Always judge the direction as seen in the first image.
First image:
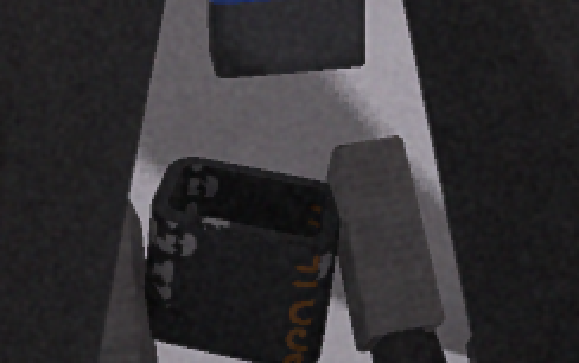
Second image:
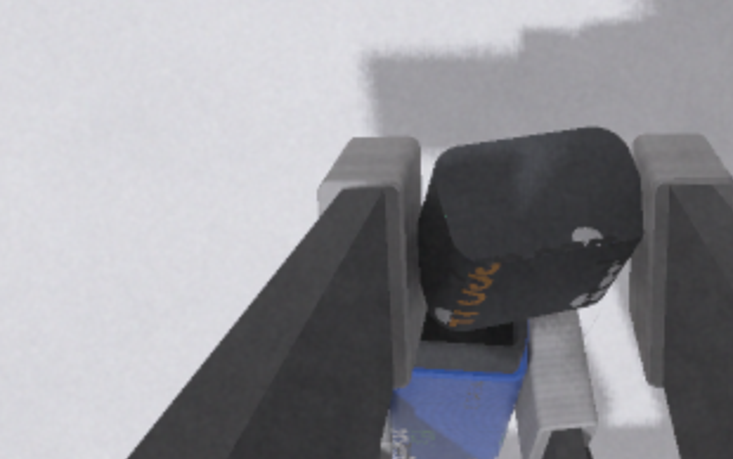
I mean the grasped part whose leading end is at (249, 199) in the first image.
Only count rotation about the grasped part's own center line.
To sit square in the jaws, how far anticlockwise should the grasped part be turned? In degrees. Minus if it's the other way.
17

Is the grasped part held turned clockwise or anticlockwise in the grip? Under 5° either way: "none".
Clockwise
